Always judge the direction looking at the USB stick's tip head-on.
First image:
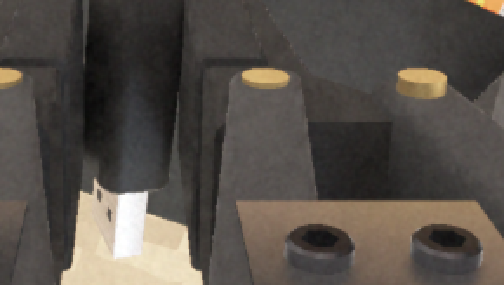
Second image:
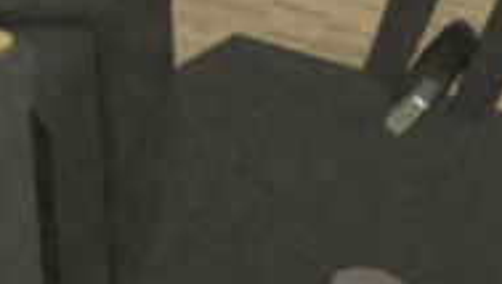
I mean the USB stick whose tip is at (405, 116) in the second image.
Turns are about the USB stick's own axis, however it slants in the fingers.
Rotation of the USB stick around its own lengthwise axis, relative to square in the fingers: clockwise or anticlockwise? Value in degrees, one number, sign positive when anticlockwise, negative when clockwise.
-18
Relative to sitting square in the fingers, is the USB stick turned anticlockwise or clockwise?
Clockwise
